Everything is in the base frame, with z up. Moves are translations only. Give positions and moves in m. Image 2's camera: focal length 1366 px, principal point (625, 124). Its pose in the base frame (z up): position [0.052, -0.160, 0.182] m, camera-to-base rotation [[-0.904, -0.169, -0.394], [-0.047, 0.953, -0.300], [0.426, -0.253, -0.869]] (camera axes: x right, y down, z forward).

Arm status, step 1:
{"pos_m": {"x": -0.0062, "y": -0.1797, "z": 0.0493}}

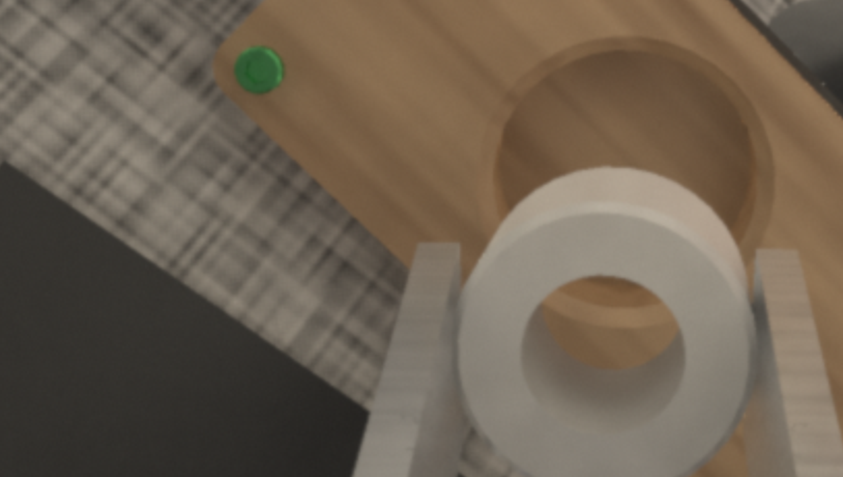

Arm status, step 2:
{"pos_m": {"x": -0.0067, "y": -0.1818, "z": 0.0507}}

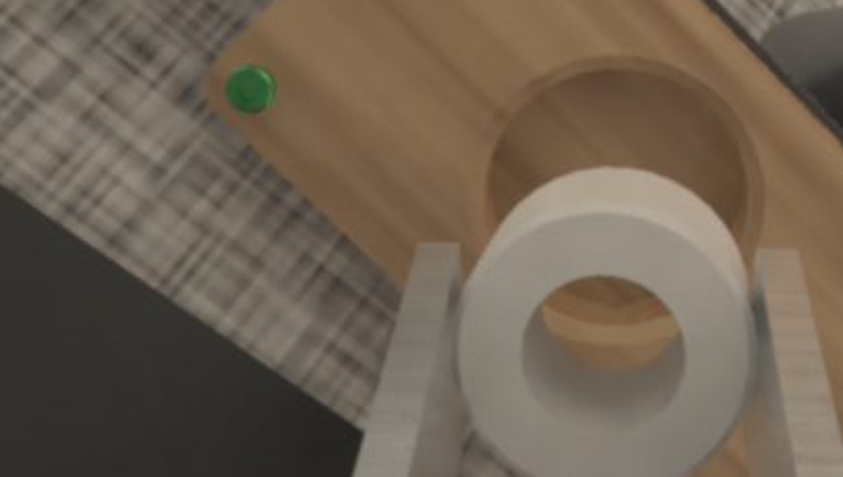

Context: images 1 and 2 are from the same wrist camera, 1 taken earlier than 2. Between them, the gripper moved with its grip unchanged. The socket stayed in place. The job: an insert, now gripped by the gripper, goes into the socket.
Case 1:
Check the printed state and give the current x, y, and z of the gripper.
{"x": -0.0067, "y": -0.1818, "z": 0.0507}

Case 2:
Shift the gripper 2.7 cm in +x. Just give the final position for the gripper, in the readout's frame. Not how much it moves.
{"x": 0.0203, "y": -0.1818, "z": 0.0507}

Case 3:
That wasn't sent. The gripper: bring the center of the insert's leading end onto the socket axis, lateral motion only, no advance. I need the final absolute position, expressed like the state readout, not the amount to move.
{"x": -0.0057, "y": -0.1866, "z": 0.0531}
